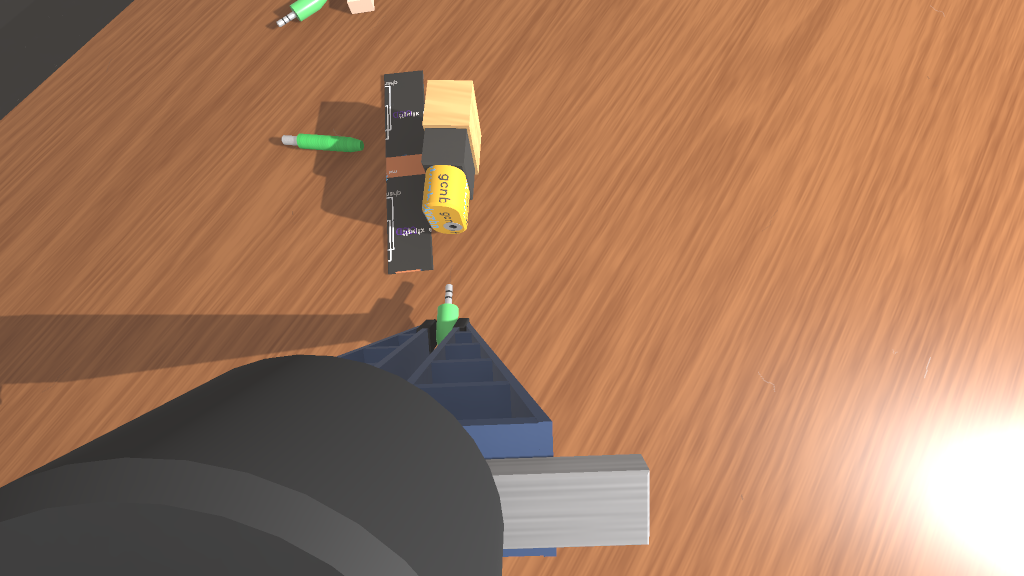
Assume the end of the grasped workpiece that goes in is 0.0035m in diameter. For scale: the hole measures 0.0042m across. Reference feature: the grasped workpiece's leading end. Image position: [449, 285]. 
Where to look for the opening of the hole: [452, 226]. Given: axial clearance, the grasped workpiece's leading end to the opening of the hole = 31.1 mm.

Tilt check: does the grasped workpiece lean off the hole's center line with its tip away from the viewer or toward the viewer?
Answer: Away
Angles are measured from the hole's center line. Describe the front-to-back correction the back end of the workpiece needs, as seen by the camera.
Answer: Leaning away from the camera
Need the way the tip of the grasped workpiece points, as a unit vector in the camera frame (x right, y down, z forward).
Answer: [-0.04, -0.84, 0.54]
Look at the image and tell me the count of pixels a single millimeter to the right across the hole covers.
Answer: 1.9
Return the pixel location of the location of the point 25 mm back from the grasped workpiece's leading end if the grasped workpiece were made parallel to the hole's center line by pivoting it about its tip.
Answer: [445, 333]
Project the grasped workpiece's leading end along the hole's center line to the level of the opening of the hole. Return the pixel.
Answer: [454, 229]
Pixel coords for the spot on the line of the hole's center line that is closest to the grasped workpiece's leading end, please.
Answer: [448, 283]
